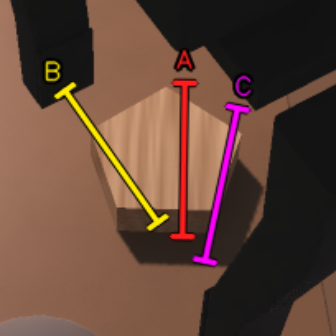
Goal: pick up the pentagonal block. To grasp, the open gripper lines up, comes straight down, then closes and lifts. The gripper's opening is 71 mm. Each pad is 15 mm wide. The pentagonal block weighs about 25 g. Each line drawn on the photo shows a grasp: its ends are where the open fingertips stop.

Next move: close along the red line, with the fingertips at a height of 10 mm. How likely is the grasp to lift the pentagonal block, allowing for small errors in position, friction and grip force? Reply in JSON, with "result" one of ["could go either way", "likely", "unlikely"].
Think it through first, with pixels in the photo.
Open fingertips: (182, 236) and (184, 83)
Way in: clear.
The fingers overlap it by 8 mm from their tips.
Width at the pads: 55 mm
Once gripped, the pads press on it about 20° from head-on.
Weight: about 25 g
Center of mass: (164, 164), 7 mm horizontally from the middle of where it's gripped
The pads can hold that.
Answer: {"result": "likely"}
